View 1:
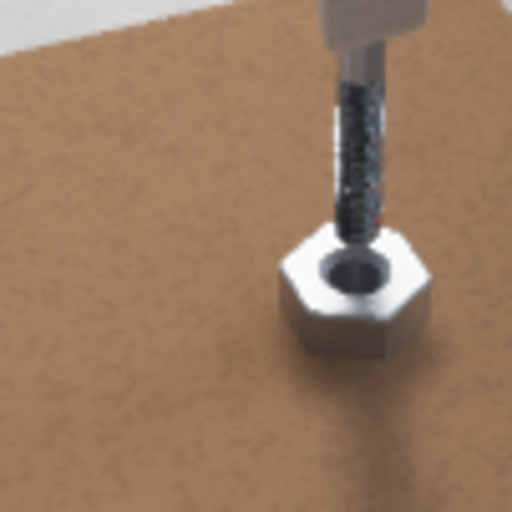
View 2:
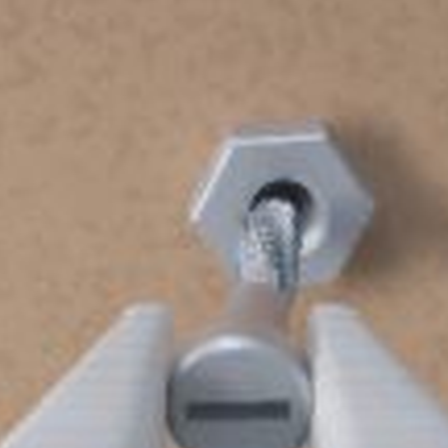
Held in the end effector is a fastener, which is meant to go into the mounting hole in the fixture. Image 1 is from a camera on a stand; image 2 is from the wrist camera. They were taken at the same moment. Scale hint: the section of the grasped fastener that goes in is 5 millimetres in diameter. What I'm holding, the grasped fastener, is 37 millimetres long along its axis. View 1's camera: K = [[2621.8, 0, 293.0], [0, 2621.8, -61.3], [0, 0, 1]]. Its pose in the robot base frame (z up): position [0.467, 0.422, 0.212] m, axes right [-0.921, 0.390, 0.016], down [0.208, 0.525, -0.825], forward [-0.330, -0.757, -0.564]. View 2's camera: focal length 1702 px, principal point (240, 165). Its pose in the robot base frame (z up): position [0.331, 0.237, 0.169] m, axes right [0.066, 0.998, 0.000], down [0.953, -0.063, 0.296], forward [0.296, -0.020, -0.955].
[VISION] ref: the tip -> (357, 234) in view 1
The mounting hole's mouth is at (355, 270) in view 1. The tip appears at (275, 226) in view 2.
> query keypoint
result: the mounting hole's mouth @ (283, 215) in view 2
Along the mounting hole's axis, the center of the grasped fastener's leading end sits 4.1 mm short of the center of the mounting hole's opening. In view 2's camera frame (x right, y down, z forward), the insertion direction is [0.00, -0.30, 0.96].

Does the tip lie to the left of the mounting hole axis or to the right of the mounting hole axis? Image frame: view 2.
Left

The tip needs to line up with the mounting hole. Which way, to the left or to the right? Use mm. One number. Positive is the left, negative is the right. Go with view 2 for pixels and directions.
-1

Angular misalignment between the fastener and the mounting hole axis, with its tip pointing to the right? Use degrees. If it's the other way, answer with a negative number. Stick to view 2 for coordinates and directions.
5

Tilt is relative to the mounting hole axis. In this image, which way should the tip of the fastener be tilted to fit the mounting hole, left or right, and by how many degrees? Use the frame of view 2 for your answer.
Left, 5 degrees
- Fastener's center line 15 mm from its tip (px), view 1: (360, 111)
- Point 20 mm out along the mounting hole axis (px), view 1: (361, 117)
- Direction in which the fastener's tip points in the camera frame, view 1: [-0.01, 0.87, 0.49]
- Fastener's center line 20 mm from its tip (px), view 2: (257, 313)
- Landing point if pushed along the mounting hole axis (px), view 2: (274, 211)
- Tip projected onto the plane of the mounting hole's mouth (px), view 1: (356, 264)
